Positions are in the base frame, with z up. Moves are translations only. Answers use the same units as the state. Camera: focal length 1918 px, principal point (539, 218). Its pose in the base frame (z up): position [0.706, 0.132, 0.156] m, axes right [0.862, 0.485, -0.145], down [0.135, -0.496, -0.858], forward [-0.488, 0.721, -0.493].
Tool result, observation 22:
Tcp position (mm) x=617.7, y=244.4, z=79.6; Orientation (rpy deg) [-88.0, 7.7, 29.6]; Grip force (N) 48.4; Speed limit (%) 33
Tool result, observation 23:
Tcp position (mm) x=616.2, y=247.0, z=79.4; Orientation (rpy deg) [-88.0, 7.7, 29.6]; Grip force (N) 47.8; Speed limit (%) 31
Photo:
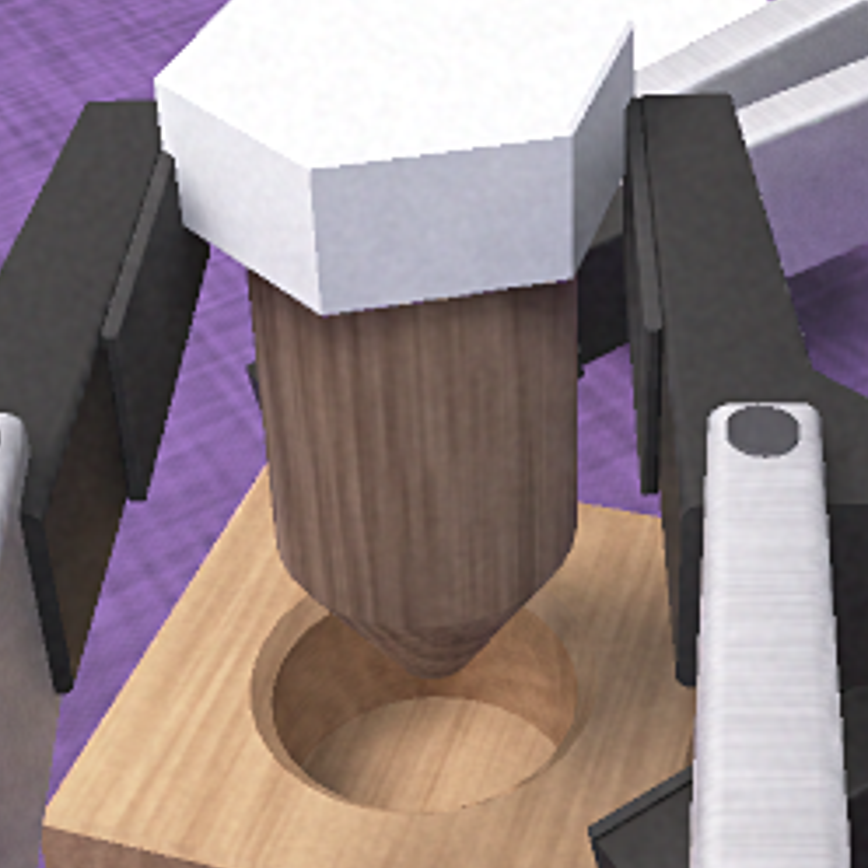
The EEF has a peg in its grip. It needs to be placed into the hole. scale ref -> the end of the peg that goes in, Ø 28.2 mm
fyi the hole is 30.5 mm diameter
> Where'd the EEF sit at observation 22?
x=617.7, y=244.4, z=79.6
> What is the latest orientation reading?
[-88.0, 7.7, 29.6]
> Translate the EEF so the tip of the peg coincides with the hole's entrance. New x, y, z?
x=614.7, y=246.6, z=76.2
